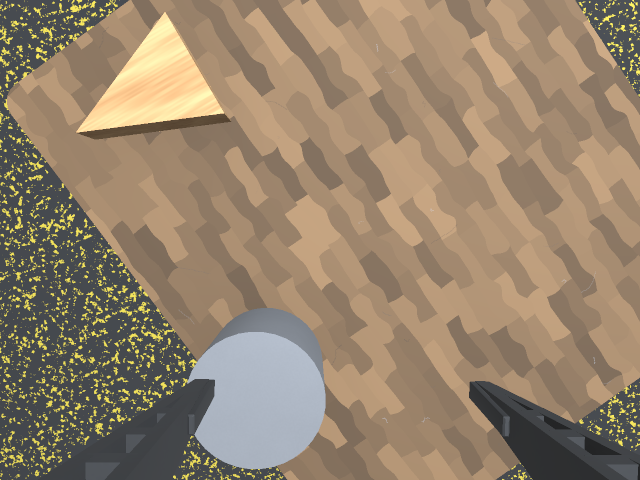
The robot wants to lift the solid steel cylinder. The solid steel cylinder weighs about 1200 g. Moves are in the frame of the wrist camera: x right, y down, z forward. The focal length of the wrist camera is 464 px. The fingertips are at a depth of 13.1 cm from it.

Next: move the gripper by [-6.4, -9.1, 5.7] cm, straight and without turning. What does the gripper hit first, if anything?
Nothing

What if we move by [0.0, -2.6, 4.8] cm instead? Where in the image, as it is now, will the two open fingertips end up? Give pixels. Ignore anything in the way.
[243, 280] and [429, 282]

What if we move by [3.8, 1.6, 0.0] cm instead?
[349, 445] and [601, 446]

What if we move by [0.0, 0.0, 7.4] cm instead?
[252, 334] and [414, 335]

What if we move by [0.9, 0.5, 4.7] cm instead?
[266, 362] and [453, 364]
